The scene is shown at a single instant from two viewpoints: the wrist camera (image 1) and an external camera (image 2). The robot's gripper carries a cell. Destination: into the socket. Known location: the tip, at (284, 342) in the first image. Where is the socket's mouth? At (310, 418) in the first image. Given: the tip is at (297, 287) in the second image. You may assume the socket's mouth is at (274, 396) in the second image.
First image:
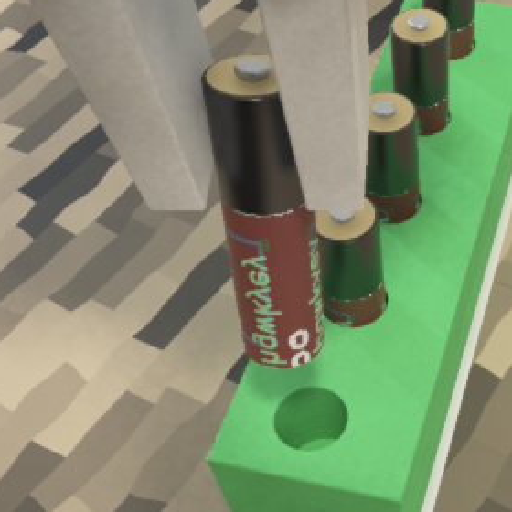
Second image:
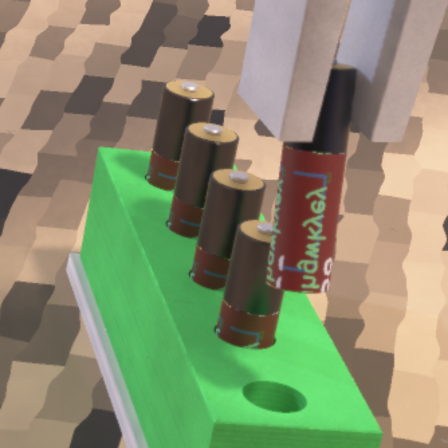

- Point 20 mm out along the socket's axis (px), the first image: (297, 364)
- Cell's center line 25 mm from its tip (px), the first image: (270, 224)
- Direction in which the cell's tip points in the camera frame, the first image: [-0.05, 0.73, 0.68]
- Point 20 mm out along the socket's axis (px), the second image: (292, 319)
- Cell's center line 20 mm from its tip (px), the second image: (308, 199)
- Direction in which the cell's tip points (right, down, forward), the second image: [-0.12, 0.96, 0.24]
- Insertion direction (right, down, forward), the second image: [-0.20, 0.88, 0.44]
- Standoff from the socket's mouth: 28.6 mm
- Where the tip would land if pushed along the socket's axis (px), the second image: (272, 399)
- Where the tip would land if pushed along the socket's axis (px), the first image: (305, 422)

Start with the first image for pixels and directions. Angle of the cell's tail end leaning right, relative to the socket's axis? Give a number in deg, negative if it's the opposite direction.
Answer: 6

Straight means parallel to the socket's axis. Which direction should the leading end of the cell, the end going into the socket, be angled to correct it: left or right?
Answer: right

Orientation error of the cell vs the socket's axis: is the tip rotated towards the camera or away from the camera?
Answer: Towards

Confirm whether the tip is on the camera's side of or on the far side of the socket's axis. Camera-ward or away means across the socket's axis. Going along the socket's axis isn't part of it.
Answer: Camera's side

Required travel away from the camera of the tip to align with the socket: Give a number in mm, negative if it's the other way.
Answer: 0.6
